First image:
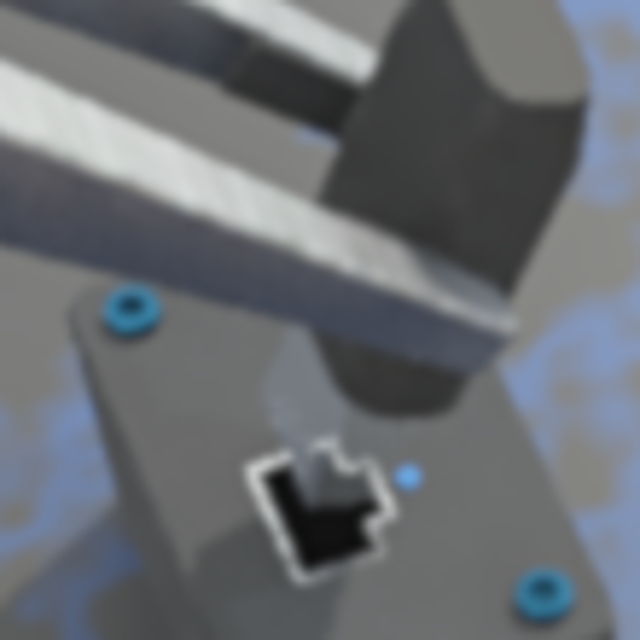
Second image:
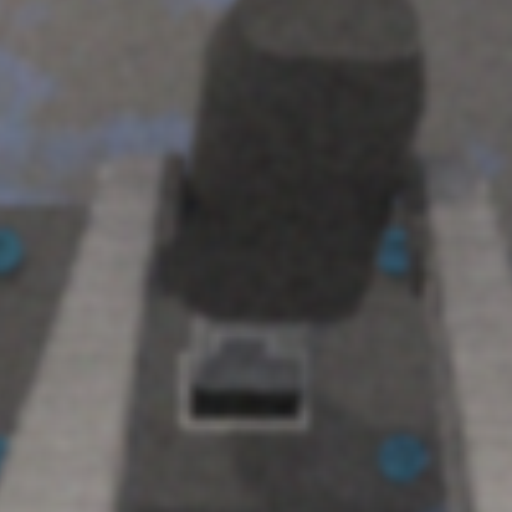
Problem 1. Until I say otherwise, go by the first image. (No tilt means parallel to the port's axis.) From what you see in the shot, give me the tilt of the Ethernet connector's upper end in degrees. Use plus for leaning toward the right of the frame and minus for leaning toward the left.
24°

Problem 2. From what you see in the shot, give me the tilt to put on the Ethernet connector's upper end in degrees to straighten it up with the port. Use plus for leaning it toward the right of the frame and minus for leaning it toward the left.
-24°

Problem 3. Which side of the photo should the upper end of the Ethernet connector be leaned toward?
The left.

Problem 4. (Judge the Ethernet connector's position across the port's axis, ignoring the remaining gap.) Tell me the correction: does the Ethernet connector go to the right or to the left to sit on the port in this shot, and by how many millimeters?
To the left, 1.3 millimeters

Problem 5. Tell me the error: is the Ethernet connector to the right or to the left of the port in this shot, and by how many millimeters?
To the right, 1.3 millimeters

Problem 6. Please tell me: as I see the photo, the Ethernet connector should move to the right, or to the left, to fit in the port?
To the left
